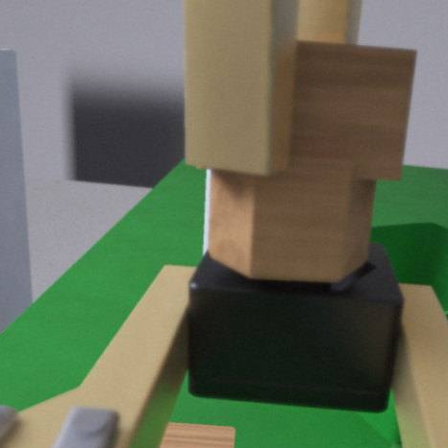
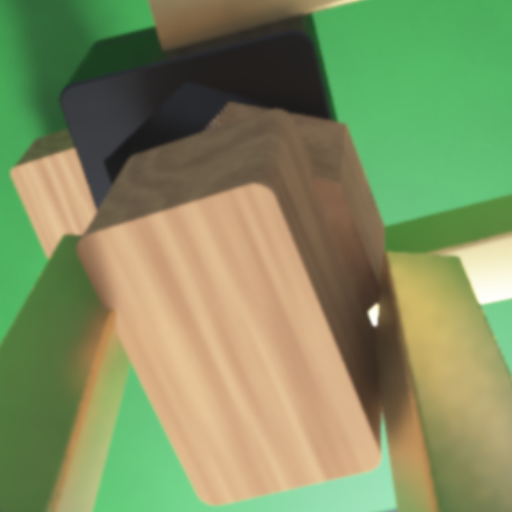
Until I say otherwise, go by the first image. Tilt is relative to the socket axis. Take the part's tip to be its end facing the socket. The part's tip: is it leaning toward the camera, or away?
toward

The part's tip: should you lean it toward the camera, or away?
away

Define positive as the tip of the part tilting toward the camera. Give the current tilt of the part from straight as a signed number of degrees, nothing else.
5

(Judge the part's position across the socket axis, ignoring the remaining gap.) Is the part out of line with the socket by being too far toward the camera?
Yes

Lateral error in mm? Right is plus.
-2.0 mm

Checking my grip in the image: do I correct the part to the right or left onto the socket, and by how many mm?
Right, 2.0 mm

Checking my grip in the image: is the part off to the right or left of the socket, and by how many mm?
Left, 2.0 mm
